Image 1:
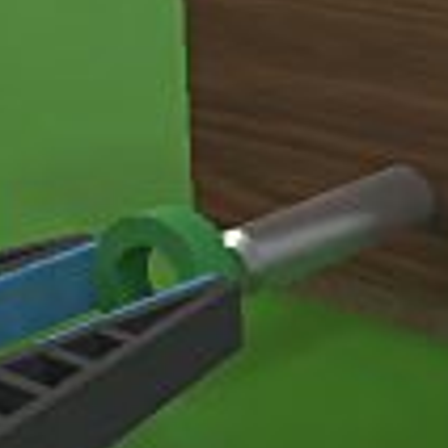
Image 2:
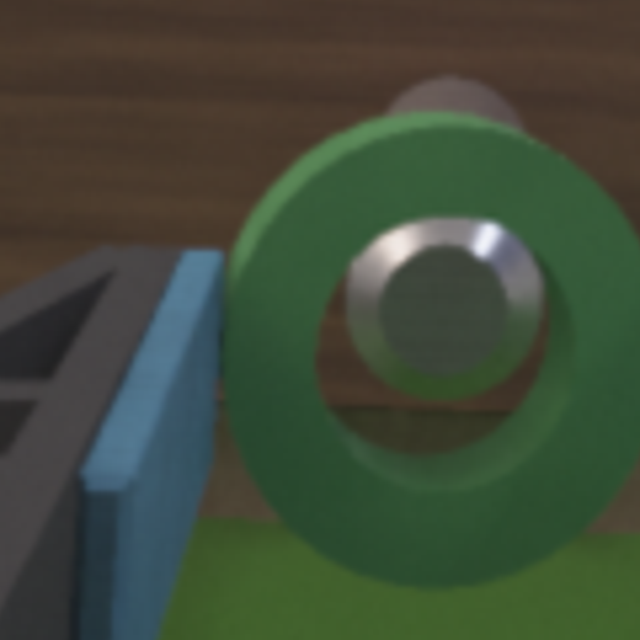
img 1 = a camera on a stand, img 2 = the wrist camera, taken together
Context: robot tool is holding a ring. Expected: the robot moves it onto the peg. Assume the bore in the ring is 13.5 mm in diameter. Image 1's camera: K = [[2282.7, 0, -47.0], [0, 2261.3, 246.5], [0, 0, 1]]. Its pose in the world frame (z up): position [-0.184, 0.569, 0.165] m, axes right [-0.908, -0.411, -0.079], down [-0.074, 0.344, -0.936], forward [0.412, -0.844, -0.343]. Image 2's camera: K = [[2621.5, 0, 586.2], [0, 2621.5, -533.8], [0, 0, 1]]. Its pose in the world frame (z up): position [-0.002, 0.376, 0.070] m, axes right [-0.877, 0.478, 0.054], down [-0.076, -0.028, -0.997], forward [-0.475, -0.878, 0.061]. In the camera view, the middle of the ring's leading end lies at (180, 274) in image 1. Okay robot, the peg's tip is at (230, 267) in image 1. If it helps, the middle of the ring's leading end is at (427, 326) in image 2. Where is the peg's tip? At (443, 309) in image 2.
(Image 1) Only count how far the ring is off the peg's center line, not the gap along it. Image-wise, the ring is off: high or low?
High
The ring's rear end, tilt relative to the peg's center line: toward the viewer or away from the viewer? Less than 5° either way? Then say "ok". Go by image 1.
Toward
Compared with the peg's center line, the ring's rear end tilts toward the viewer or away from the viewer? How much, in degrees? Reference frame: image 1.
Toward, 9°
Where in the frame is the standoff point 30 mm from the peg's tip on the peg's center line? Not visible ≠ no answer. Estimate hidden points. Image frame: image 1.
(96, 320)
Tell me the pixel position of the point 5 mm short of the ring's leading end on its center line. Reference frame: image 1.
(161, 280)
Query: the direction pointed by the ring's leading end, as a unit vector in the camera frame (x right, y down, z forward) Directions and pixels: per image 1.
[0.69, -0.20, 0.70]
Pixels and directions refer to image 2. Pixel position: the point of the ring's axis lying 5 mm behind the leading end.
(438, 341)
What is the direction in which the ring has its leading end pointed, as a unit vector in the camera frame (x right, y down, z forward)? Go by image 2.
[-0.17, 0.16, 0.97]
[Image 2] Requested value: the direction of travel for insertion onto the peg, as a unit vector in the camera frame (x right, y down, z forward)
[-0.04, 0.06, 1.00]
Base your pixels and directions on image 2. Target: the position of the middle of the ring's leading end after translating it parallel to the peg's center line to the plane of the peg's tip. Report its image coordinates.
(430, 277)
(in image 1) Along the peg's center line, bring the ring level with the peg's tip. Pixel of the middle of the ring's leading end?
(226, 255)
